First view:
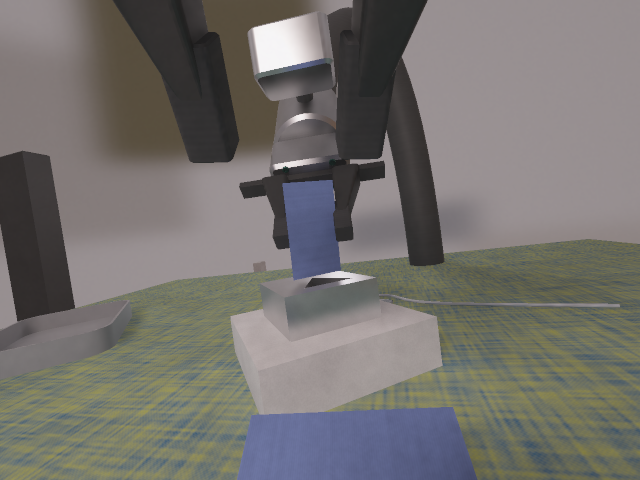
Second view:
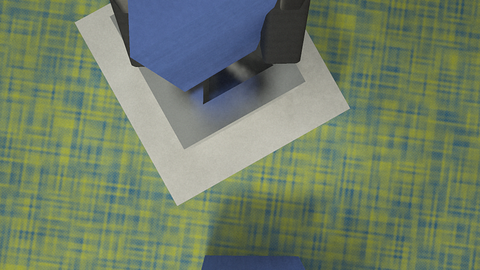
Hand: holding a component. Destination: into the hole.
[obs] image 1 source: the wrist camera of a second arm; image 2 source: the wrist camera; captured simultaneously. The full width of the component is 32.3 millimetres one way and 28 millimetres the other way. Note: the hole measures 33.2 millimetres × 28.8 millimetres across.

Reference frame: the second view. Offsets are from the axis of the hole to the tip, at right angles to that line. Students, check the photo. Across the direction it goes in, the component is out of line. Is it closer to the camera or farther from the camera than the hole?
Farther
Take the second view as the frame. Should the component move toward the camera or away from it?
toward
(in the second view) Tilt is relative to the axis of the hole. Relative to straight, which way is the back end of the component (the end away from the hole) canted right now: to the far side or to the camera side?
Camera side
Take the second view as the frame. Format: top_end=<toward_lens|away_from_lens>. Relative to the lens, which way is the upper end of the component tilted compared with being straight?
top_end=toward_lens
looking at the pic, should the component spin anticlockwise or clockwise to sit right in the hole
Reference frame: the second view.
clockwise
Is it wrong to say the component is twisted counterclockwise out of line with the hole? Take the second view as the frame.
No
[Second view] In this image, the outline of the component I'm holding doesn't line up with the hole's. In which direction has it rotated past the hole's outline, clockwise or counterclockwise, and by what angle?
Counterclockwise, 2°.
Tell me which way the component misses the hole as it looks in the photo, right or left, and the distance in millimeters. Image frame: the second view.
Left, 6.1 millimeters
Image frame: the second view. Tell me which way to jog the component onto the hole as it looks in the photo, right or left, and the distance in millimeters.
Right, 6.1 millimeters
